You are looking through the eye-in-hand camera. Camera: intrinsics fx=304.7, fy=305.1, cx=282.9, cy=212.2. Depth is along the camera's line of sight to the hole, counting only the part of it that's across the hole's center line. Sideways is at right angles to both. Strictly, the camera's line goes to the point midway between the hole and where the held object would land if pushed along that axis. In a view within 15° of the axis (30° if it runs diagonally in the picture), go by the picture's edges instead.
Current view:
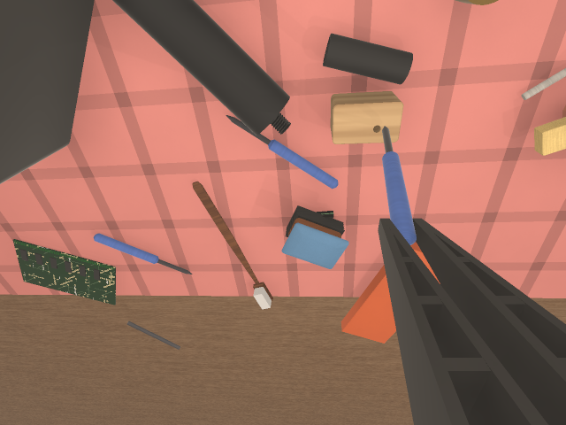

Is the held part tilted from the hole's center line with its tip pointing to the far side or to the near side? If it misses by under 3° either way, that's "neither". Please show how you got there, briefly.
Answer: Tip at (384, 126)
50 mm back along its center line: (393, 174)
If it were straight, that would be at (406, 163)
The difference has a component of 4.1 px to the far side
At about 1.93 px/mm, that's 4.1 / 1.93 = 2.1 mm
Its tail end leans asin(2.1 / 50) = 2° that way, so its tip points to the near side
Answer: neither
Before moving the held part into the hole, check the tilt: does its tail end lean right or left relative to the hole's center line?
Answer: Left
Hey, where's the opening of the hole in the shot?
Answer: (377, 128)
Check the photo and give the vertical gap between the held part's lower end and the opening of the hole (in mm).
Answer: 2.1
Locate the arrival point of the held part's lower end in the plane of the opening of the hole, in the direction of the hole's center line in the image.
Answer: (384, 125)
